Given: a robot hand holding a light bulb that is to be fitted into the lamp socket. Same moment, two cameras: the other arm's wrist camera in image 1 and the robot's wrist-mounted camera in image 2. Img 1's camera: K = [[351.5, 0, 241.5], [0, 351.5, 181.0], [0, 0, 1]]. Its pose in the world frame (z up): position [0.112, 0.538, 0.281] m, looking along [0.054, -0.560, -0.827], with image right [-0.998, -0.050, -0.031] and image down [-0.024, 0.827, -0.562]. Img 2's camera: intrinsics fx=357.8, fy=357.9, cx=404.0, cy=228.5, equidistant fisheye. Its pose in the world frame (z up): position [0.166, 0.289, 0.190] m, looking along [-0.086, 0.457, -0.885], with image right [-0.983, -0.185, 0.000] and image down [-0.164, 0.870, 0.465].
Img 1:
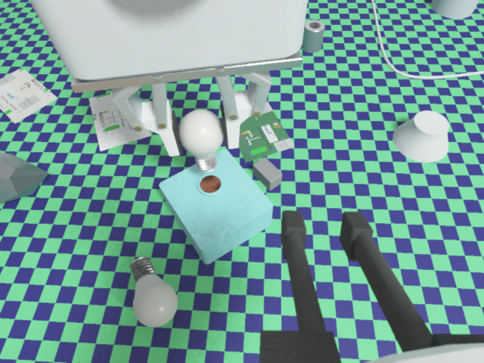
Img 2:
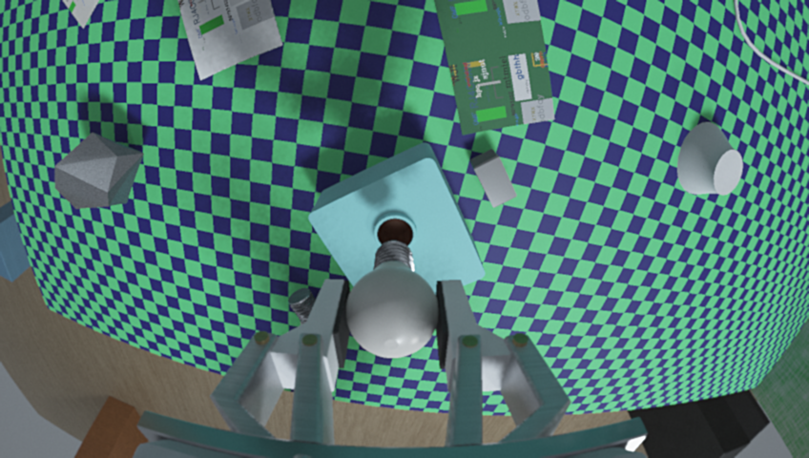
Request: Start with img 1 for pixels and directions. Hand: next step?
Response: Move the light bulb 2.5 mm toward the viewer. Then push it straight in.
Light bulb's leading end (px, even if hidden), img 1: (206, 164)
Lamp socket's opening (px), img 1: (210, 184)
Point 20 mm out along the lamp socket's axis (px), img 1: (207, 170)
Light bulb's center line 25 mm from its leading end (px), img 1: (203, 143)
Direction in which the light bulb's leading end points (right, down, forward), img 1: [0.02, 0.57, 0.82]
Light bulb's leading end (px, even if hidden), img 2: (393, 256)
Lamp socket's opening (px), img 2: (395, 234)
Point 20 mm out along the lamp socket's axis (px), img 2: (394, 256)
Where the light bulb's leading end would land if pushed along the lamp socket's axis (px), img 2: (395, 230)
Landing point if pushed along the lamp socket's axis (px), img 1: (210, 181)
